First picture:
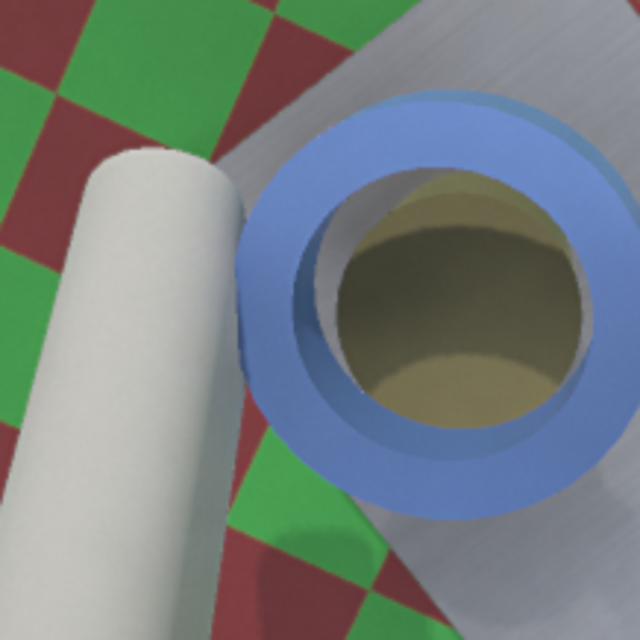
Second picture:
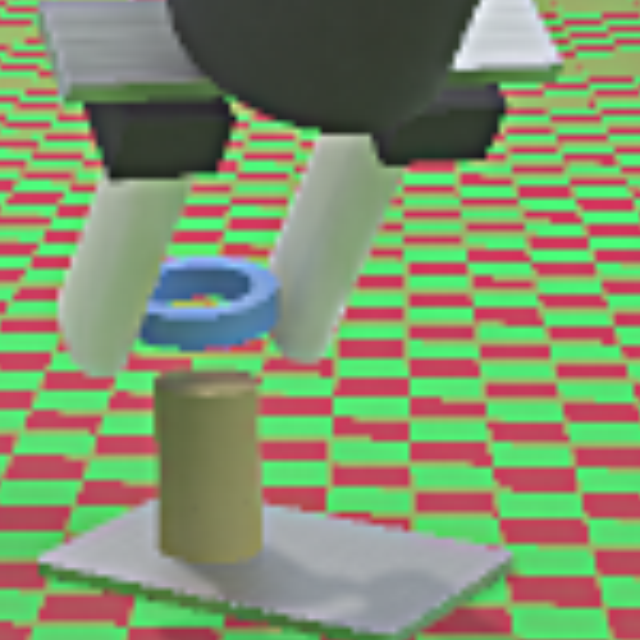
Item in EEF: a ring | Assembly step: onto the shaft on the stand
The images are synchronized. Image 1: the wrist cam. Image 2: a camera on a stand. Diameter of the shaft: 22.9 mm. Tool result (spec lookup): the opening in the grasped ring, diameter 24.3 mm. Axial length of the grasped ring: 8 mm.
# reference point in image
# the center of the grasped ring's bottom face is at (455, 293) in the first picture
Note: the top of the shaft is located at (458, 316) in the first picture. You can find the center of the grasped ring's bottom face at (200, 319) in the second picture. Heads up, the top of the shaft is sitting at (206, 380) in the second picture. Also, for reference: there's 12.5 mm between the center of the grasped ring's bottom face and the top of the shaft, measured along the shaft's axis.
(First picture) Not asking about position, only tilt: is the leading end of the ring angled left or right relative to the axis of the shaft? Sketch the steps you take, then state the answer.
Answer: Leading end at (455, 293)
10 mm back along its center line: (436, 324)
If it were straight, that would be at (448, 310)
The difference has a component of 12.7 px left
At about 12.79 px/mm, that's 12.7 / 12.79 = 1.0 mm
Its tail end leans asin(1.0 / 10) = 6° that way, so its leading end points right
Answer: Right
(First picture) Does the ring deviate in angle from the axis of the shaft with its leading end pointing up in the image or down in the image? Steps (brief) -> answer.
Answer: Leading end at (455, 293)
10 mm back along its center line: (436, 324)
If it were straight, that would be at (448, 310)
The difference has a component of 14.8 px down in the image
At about 12.66 px/mm, that's 14.8 / 12.66 = 1.2 mm
Its tail end leans asin(1.2 / 10) = 7° that way, so its leading end points up in the image
Answer: Up
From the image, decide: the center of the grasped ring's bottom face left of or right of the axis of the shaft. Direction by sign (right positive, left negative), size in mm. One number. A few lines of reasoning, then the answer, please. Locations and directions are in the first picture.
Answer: Leading end at (455, 293), shaft at (458, 316)
Gap along the axis ≈ 12.5 mm
Pushed straight on, it lands at (461, 275)
Its miss has a component of 2.9 px right
Scale that way ≈ 10.79 px/mm
Offset = 2.9 / 10.79 = 0.3 mm
Answer: 0.3
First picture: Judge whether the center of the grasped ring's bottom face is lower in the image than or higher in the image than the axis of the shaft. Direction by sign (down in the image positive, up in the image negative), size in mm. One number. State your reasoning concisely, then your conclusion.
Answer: Leading end at (455, 293), shaft at (458, 316)
Gap along the axis ≈ 12.5 mm
Pushed straight on, it lands at (461, 275)
Its miss has a component of 41.0 px up in the image
Scale that way ≈ 10.7 px/mm
Offset = 41.0 / 10.7 = 3.8 mm
Answer: -3.8
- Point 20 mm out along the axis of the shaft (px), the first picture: (447, 353)
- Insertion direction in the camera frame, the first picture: [0.02, -0.12, 0.99]
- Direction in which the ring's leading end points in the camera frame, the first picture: [0.12, -0.24, 0.96]
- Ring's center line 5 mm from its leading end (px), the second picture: (199, 298)
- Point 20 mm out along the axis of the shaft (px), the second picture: (205, 289)
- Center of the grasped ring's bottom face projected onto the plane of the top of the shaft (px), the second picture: (201, 376)
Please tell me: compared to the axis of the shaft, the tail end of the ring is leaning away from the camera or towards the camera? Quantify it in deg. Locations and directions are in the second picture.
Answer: Towards, 8°
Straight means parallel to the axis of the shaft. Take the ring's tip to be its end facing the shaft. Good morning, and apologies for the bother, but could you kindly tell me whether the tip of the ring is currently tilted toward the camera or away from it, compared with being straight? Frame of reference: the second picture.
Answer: Away
